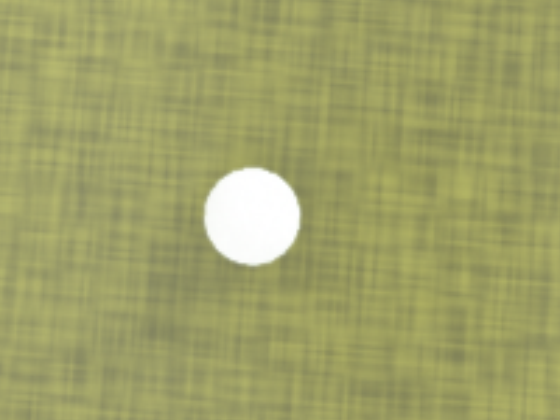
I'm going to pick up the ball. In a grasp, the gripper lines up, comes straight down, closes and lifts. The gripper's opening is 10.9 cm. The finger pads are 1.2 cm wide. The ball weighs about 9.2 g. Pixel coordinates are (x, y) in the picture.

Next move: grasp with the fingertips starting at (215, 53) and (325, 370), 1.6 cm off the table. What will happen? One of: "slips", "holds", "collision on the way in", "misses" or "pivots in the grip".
holds
